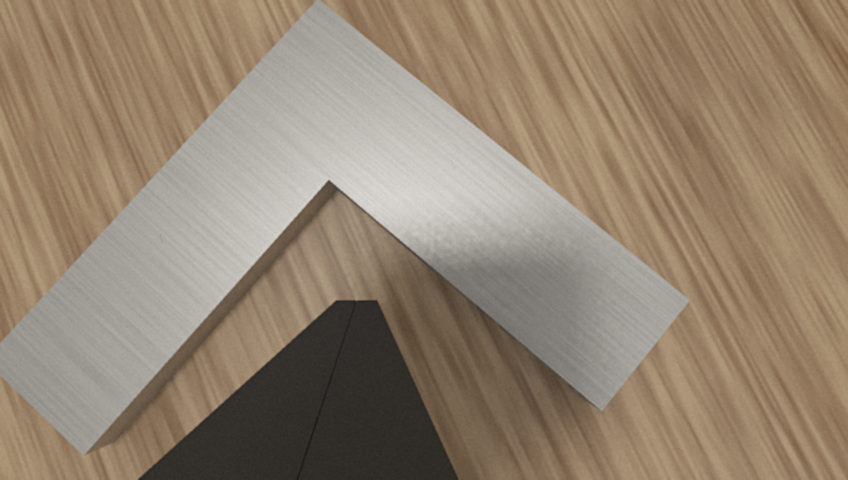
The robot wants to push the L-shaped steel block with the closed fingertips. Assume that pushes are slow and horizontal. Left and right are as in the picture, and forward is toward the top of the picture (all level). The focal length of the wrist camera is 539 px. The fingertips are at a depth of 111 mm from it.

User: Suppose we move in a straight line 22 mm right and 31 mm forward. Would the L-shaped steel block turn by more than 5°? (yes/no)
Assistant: yes
